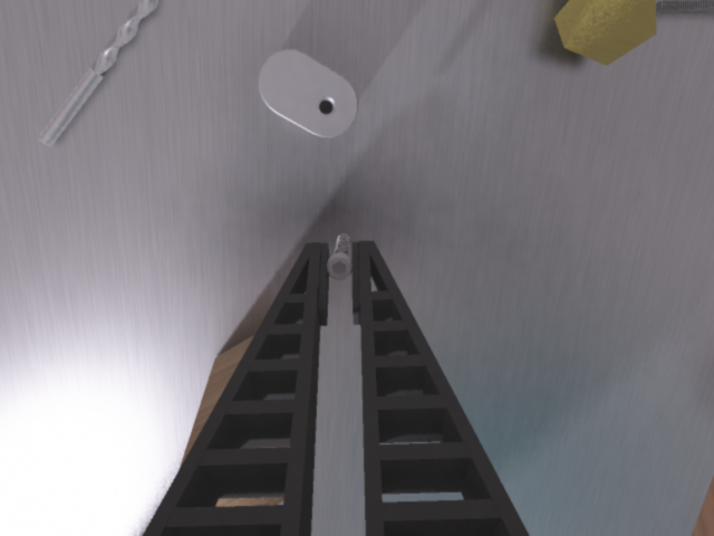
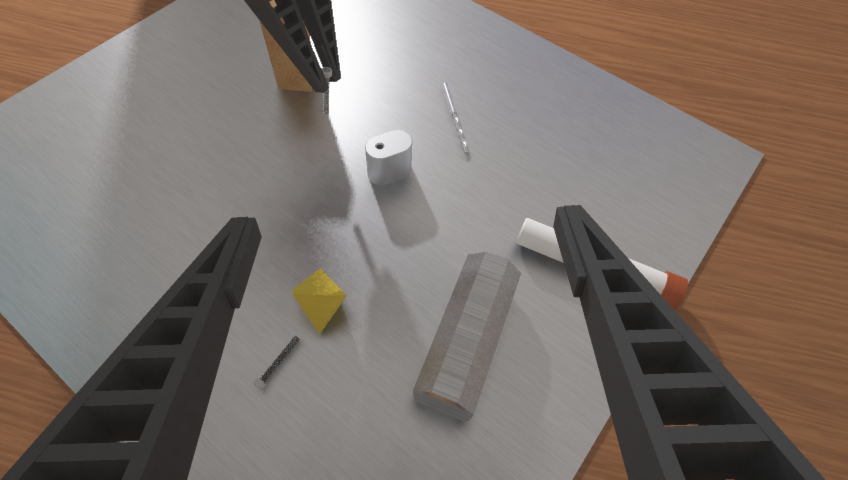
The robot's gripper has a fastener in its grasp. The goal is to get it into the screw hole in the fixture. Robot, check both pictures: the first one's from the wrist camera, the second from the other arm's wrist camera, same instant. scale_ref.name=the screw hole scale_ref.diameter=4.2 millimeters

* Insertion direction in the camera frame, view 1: [-0.12, -0.32, 0.94]
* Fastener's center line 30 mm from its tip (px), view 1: [339, 265]
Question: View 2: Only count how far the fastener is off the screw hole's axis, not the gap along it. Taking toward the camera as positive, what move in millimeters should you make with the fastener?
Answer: 23.6 mm
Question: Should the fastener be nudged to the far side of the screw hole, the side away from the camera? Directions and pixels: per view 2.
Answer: No
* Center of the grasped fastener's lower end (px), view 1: [343, 239]
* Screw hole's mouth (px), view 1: [326, 107]
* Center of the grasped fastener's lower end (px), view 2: [326, 112]
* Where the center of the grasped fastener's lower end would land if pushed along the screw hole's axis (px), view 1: [341, 232]
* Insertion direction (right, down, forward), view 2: [-0.04, 0.50, 0.87]
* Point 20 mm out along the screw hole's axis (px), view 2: [378, 123]
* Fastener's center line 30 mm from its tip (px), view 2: [326, 73]
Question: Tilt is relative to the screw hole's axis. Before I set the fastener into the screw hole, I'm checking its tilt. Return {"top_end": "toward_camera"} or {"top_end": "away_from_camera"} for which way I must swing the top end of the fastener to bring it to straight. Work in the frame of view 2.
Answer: {"top_end": "toward_camera"}
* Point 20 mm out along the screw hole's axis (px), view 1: [330, 107]
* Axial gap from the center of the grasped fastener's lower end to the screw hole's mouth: 0.83 cm
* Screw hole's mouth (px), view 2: [379, 146]
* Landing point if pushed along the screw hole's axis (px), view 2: [328, 121]
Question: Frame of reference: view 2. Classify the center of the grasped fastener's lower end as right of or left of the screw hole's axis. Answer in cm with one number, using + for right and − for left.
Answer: -3.02
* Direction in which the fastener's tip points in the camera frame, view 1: [0.00, -0.27, 0.96]
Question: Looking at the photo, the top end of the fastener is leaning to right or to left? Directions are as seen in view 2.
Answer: right
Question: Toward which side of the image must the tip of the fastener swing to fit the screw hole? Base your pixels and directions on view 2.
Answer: Right
